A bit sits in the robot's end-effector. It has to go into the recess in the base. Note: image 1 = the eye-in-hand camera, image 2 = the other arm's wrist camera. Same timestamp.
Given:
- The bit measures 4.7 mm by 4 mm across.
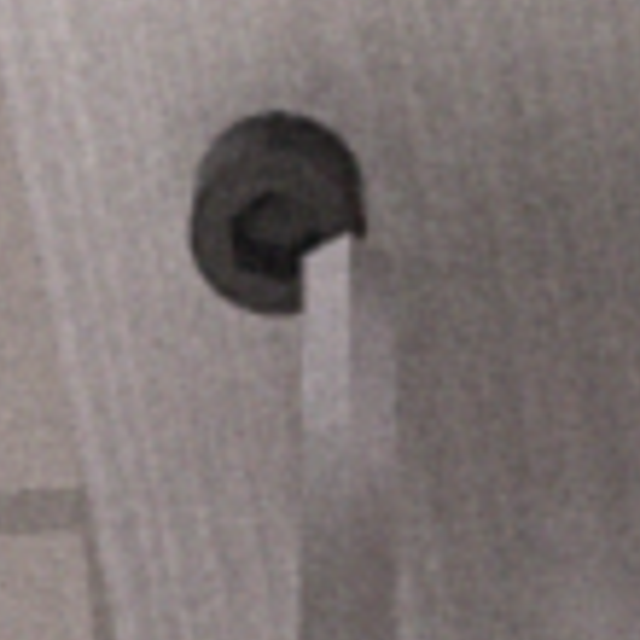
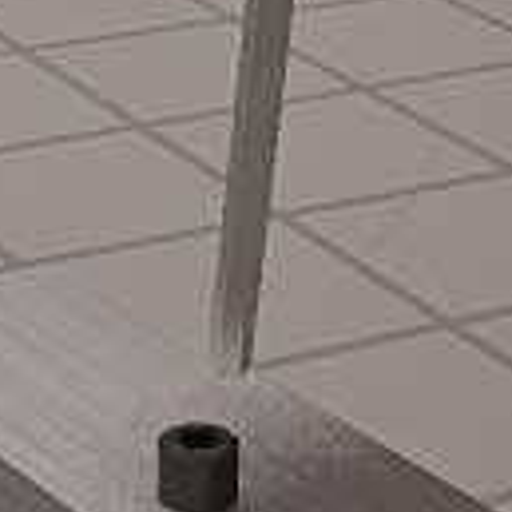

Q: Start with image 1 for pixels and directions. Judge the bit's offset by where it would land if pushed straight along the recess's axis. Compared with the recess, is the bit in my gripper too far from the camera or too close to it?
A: It's too close to the camera.

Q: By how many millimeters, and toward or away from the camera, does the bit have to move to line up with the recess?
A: 0.7 mm away from the camera.

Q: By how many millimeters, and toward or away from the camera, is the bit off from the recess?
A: 0.7 mm toward the camera.

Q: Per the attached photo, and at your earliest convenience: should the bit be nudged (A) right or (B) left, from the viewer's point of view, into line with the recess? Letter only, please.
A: B

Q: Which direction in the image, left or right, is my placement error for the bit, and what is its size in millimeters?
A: Right, 3.5 mm

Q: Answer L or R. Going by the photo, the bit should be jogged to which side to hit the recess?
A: L

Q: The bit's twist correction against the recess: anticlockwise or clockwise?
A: The twist correction is anticlockwise.

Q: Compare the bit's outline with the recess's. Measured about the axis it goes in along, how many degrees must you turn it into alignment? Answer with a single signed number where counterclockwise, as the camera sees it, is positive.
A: +9 degrees

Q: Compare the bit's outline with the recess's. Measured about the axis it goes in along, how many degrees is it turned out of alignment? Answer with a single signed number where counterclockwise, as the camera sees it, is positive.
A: -9 degrees

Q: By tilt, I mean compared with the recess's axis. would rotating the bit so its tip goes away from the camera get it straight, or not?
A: yes
